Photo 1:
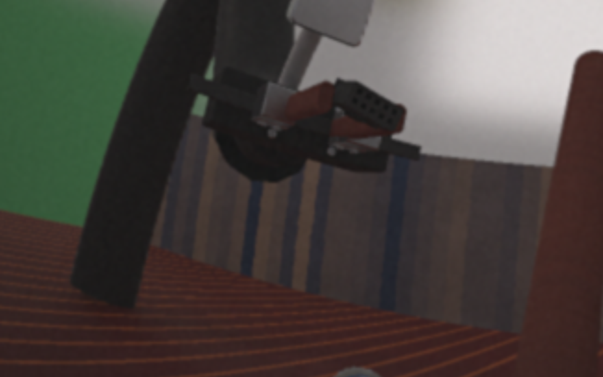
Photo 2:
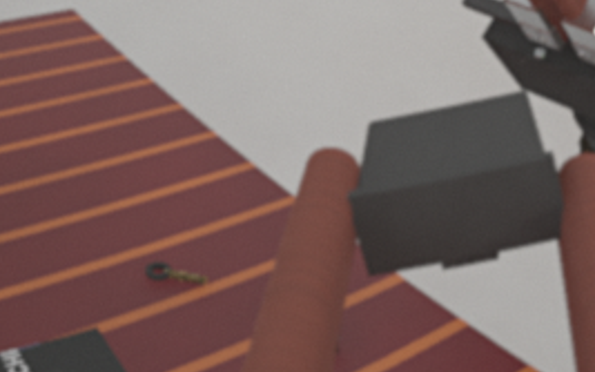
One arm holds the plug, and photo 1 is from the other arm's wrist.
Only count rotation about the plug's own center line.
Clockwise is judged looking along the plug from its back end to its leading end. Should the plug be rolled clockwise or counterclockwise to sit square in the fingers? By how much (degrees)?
clockwise, 13.3°
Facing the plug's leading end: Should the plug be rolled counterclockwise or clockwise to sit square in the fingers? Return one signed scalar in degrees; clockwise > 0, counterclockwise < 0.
-13.3
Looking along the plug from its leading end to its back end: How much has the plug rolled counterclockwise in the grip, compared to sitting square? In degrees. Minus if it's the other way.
-13.3
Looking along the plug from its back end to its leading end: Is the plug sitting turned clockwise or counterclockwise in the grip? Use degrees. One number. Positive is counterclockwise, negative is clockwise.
13.3
